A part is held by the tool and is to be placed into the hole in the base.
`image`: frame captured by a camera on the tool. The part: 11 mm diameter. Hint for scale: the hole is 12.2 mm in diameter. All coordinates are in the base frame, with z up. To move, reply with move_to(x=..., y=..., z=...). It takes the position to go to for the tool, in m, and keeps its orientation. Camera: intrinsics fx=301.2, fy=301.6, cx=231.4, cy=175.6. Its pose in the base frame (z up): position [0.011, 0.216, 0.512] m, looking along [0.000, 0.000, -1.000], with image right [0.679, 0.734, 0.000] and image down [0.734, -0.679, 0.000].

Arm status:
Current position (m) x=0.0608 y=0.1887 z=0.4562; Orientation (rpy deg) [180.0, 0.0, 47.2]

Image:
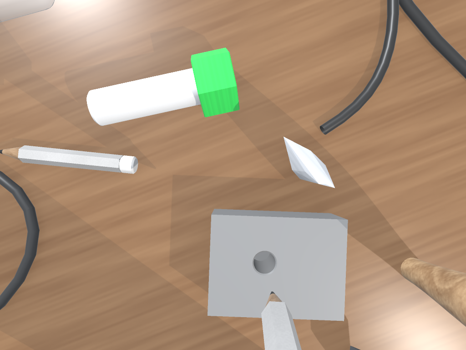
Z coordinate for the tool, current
0.4562
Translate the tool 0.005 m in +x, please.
move_to(x=0.0658, y=0.1887, z=0.4562)
